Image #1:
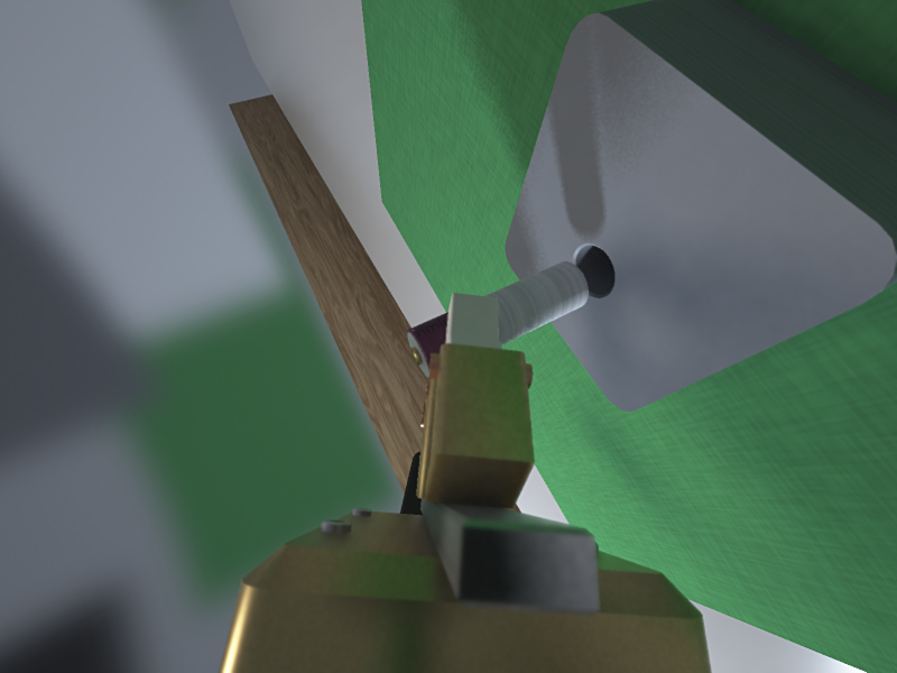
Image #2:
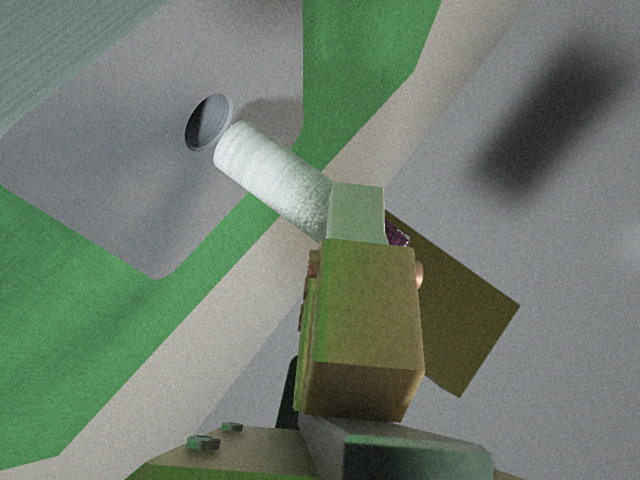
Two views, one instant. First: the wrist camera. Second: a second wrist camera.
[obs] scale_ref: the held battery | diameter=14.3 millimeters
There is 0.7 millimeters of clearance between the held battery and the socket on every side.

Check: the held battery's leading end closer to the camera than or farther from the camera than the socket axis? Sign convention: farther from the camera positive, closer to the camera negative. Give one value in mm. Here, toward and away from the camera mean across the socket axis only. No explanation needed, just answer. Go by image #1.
-0.3

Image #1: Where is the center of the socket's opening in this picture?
[592, 271]

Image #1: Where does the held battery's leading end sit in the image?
[571, 284]

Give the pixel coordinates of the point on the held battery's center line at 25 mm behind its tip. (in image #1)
[499, 317]

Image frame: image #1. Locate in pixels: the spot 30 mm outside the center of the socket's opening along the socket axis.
[509, 309]

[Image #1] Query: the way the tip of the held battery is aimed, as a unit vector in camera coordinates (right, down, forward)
[0.88, -0.41, 0.25]

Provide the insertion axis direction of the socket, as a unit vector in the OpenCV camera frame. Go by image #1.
[0.88, -0.41, 0.25]

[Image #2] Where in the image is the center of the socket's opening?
[209, 123]

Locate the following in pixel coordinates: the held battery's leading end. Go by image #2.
[232, 144]

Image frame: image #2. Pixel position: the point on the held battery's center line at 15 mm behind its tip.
[278, 177]

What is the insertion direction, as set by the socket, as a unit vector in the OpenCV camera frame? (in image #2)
[-0.79, -0.59, 0.16]

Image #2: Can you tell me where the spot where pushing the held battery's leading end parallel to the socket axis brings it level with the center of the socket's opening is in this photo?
[207, 125]

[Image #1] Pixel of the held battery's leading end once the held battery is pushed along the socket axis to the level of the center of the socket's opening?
[594, 273]

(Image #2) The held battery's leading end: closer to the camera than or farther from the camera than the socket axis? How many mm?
0.3 mm closer

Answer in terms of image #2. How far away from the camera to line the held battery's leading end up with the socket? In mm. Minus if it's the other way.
0.3
